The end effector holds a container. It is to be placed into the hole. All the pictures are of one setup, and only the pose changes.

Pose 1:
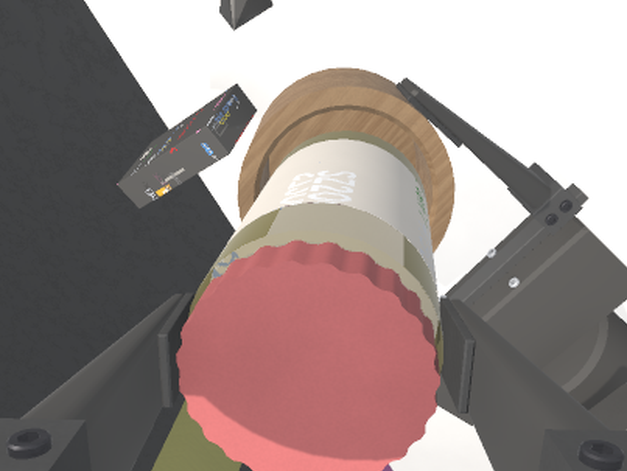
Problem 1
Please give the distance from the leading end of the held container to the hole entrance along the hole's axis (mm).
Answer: 3 mm

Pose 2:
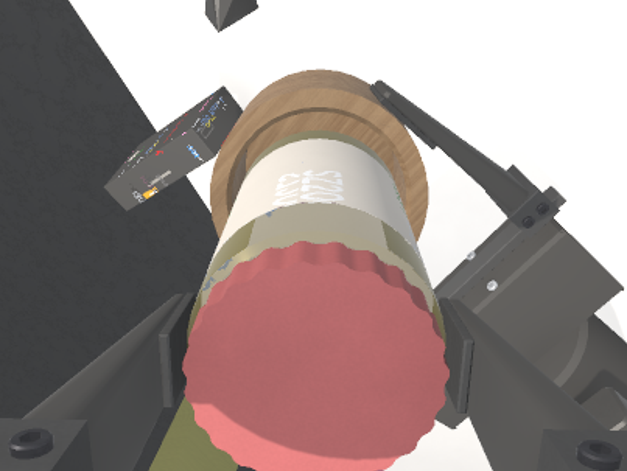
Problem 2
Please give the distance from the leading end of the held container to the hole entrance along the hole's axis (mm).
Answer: 0 mm
